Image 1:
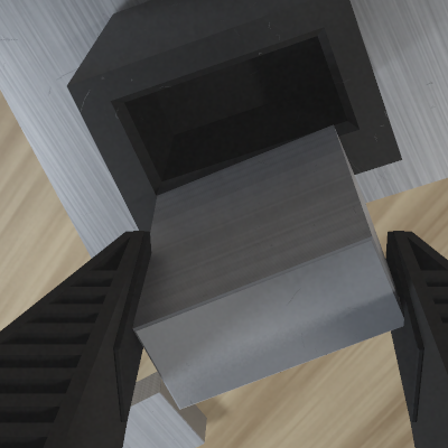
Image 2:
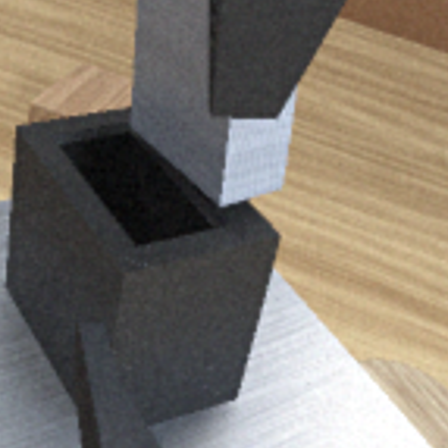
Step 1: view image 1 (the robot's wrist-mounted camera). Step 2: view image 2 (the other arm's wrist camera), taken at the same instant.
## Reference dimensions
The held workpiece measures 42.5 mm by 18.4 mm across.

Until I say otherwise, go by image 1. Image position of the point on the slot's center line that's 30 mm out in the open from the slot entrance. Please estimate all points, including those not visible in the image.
(229, 179)
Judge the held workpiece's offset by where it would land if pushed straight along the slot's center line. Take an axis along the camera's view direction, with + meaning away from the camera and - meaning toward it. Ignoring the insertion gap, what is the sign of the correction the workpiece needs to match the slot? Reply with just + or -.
-
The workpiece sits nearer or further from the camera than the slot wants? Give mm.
Further, 18 mm.
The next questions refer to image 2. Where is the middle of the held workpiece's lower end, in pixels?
(203, 157)
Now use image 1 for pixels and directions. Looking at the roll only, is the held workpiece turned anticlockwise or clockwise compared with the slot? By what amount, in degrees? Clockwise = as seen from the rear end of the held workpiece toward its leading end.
anticlockwise, 3°
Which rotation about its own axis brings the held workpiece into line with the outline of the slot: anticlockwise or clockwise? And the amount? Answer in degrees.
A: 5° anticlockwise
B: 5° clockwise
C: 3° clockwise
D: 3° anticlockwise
C
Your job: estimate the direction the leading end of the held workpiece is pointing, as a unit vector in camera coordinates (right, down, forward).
[-0.05, -0.36, 0.93]
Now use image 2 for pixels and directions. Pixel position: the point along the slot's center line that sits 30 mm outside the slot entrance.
(149, 71)
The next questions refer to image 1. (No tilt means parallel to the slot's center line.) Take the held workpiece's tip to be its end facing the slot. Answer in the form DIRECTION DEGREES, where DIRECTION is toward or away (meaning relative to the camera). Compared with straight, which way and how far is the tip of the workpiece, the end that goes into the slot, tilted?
away 3
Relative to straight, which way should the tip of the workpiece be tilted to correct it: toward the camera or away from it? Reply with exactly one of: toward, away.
toward
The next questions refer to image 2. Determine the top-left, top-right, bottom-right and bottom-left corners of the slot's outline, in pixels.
(58, 137), (130, 125), (216, 222), (138, 240)
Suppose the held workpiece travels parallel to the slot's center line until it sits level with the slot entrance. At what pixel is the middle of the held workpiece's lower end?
(201, 167)
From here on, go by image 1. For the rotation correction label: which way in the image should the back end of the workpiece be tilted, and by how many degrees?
Left, 3°
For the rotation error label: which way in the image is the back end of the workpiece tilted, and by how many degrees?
Right, 3°
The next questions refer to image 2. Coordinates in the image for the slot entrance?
(134, 178)
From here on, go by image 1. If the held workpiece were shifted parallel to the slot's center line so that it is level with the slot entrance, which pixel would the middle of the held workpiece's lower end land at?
(260, 187)
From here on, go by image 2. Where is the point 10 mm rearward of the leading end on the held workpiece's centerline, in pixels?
(206, 122)
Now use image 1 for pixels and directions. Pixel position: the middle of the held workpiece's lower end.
(260, 194)
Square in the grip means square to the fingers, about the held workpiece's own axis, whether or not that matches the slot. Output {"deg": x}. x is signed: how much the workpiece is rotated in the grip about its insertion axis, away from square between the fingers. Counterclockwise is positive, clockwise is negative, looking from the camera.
{"deg": 23}
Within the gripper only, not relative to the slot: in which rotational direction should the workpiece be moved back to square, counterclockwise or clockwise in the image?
Clockwise
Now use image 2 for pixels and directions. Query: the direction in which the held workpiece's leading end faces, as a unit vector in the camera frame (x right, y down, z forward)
[0.02, 0.87, 0.49]
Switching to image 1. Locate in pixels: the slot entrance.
(236, 115)
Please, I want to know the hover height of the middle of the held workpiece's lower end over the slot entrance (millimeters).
3 mm
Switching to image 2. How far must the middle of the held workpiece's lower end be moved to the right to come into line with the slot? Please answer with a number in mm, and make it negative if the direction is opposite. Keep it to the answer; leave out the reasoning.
-16
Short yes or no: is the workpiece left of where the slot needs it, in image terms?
No
